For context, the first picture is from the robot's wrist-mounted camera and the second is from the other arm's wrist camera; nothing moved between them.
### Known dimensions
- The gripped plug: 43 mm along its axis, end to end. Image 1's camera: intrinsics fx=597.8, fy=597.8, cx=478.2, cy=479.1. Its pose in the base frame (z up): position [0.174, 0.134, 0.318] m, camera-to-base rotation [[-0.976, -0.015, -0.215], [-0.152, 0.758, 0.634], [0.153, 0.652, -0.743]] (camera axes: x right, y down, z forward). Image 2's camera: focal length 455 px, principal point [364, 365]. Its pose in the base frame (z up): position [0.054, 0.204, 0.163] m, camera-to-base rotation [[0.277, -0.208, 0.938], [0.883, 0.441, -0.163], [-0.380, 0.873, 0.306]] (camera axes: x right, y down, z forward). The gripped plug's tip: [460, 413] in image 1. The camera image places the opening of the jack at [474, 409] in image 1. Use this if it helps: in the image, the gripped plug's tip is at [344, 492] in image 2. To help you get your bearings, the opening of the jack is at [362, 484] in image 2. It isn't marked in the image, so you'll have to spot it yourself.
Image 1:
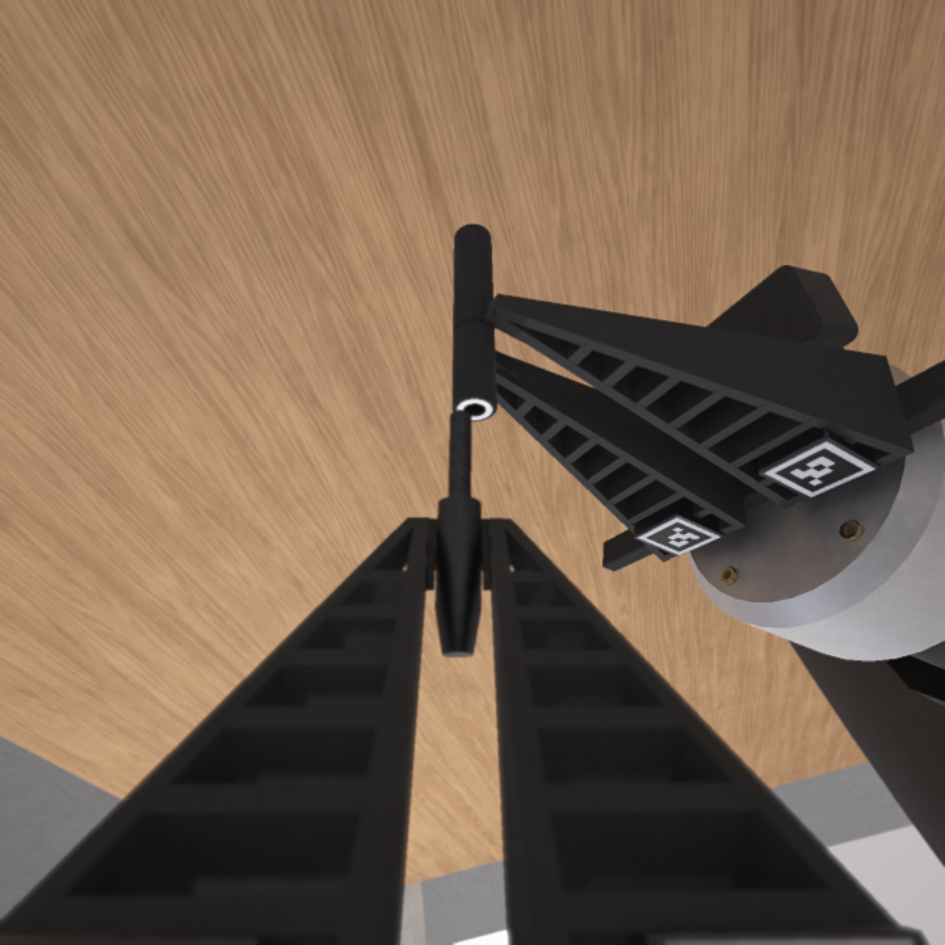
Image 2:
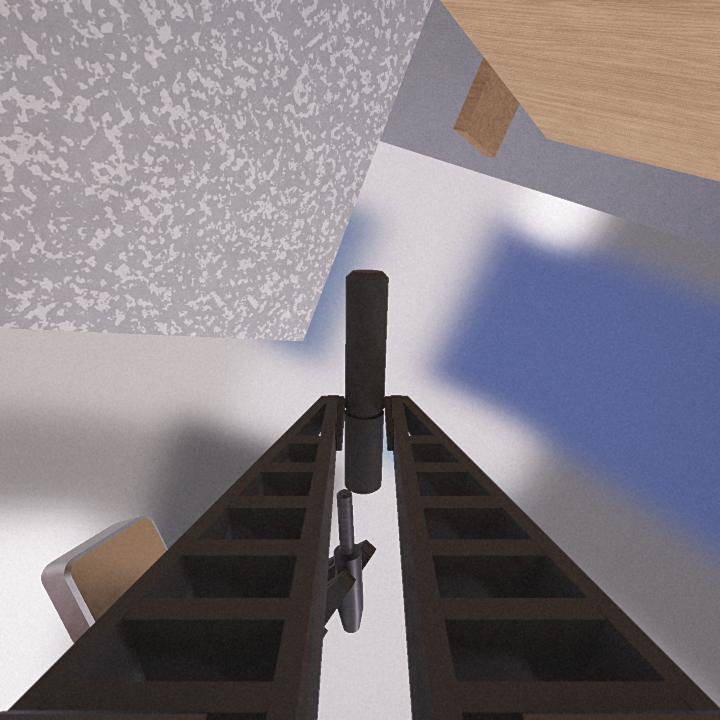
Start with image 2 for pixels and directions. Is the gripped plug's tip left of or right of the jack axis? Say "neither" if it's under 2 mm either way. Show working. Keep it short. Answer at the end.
Leading end at [344, 492], jack at [362, 484]
Gap along the axis ≈ 5.6 mm
Pushed straight in, it lands at [344, 472]
Its miss has a component of 18.7 px left
Scale that way ≈ 4.08 px/mm
Offset = 18.7 / 4.08 = 4.6 mm
Answer: Left
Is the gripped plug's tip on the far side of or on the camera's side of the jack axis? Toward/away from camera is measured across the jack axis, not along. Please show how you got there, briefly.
Image 2: leading end at [344, 492], jack at [362, 484]
Image 1: leading end at [460, 413], jack at [474, 409]
Let g be the gap along the axis, d the offset away from image 2's camera, and s the offset to the right in image 2
s ≈ -4.6 mm
In image 2 it looks 1.9 mm out along the axis: 0.85 g - 0.53 d - 0.01 s = 1.9
In image 1 it looks -2.5 mm across the axis (right is positive): -0.88 d - 0.48 s = -2.5
Solving: g = 5.5 mm, d = 5.4 mm
Answer: Far side
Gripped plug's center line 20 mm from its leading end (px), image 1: [459, 515]
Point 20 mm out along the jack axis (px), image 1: [475, 500]
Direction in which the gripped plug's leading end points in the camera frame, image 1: [0.00, -0.90, 0.44]
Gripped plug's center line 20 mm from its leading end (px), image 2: [347, 557]
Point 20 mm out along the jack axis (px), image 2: [361, 553]
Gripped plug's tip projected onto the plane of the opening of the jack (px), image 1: [460, 389]
